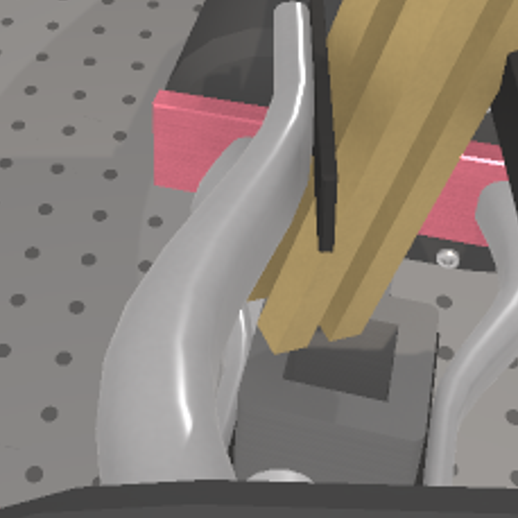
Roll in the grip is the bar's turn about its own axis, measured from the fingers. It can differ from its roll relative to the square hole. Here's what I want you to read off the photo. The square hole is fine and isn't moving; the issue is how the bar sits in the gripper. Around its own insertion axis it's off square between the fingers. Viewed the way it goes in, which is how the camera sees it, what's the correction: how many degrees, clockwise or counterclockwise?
27.6 degrees clockwise
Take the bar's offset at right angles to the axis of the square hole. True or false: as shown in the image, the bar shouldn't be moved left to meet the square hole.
True
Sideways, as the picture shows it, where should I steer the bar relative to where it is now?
Further right
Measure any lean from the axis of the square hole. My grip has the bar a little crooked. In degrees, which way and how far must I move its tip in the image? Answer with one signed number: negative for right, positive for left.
-13.9°
